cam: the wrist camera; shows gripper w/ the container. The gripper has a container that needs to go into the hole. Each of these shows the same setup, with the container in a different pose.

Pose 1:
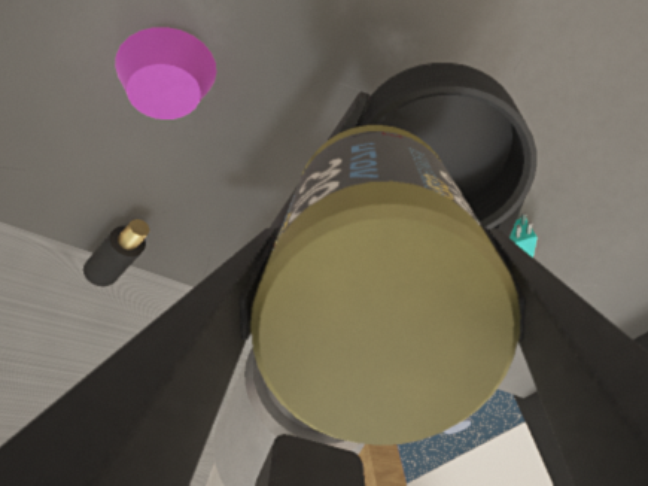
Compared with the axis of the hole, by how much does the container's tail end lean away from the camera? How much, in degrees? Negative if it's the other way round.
-16

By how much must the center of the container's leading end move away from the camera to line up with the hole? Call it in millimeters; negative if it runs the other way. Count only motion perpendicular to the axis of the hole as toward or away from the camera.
-0.9

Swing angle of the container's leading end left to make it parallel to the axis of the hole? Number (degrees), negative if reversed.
-4

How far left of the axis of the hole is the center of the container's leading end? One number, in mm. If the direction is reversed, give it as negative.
26.0
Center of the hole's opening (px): [443, 171]
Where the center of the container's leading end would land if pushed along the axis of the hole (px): [375, 178]

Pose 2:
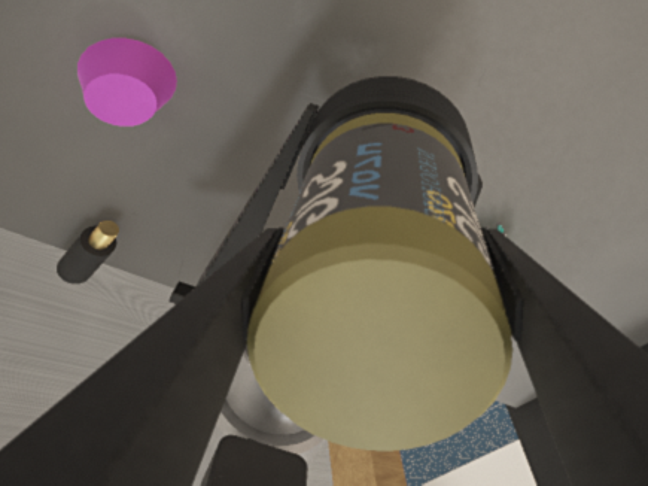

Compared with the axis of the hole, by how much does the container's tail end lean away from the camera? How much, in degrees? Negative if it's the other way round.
-7

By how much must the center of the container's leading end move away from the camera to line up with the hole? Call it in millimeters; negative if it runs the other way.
7.6

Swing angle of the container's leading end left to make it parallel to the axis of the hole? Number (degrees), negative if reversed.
-1
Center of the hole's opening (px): [386, 183]
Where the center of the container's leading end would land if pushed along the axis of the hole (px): [387, 166]
